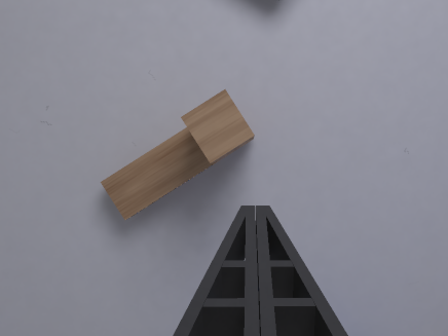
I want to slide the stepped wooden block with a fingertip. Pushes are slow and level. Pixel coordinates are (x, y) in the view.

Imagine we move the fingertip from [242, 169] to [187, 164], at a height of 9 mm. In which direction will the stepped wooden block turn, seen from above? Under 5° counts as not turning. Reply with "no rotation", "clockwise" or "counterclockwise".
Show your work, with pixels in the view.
In the view, it goes mostly left.
The center of mass is at [196, 146].
The push's line passes below the center of mass.
Pushing left, below the center of mass, turns it clockwise.
Answer: clockwise
